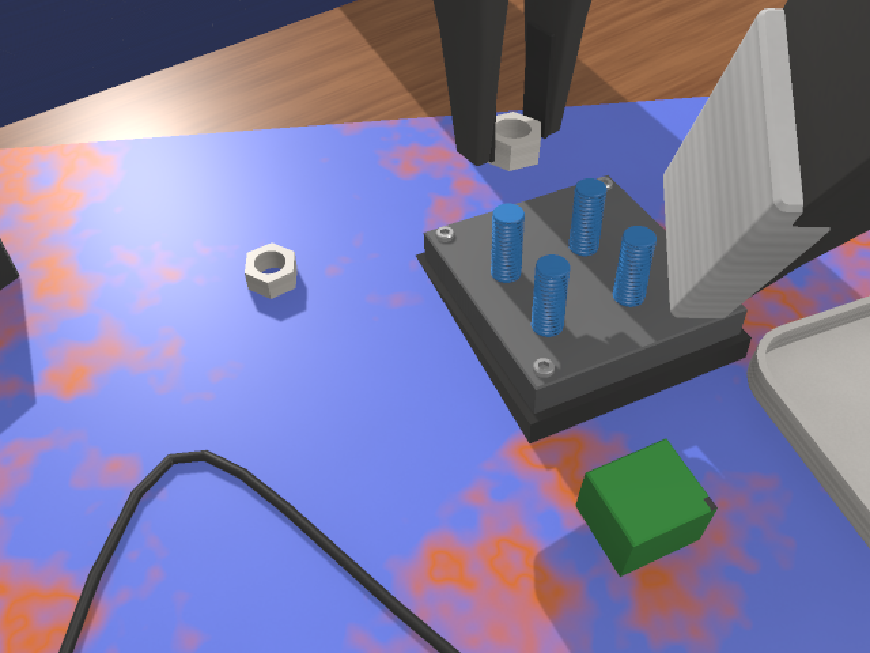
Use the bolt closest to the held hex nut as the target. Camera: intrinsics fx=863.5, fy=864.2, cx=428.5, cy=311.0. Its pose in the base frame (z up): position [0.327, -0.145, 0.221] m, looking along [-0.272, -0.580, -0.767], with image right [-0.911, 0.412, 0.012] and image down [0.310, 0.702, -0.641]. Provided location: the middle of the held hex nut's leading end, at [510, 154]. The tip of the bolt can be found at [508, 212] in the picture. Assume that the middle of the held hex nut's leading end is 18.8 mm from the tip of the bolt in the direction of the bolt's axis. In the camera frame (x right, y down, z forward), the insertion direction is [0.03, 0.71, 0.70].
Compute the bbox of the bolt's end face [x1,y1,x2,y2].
[492, 203, 524, 222]
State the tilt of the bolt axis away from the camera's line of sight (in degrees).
52°
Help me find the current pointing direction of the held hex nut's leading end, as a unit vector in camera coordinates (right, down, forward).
[-0.01, 0.73, 0.68]
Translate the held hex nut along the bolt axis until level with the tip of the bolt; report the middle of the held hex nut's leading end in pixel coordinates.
[508, 205]
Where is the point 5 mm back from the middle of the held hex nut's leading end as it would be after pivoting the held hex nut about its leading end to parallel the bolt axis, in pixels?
[510, 139]
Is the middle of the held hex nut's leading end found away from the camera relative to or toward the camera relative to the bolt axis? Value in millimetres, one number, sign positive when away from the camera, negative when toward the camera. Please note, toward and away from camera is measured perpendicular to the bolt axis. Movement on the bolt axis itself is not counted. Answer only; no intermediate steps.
3.3
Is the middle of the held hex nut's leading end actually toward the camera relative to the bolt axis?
No
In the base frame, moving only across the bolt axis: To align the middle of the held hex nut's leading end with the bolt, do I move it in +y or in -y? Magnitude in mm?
+y, 3.0 mm
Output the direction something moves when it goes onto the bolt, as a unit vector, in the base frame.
[0.00, 0.10, -0.99]
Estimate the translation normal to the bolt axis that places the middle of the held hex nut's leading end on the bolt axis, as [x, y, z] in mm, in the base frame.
[1.4, 3.0, 0.3]
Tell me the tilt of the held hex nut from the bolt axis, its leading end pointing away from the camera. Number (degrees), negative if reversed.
-2
